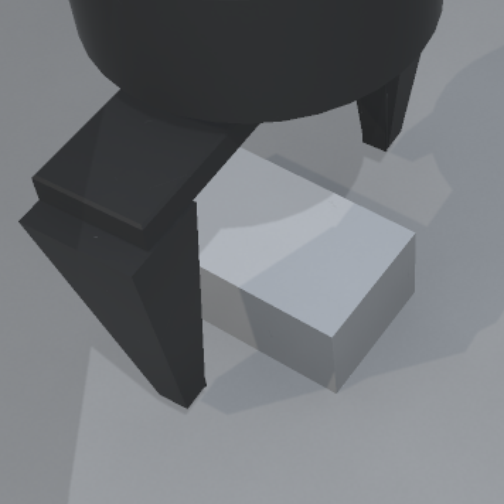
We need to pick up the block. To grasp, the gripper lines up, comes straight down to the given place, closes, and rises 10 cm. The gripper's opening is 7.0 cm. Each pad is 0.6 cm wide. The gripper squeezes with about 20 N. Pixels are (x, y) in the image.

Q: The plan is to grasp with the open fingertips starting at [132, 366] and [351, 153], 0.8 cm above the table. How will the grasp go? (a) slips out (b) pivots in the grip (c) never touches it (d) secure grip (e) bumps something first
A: d
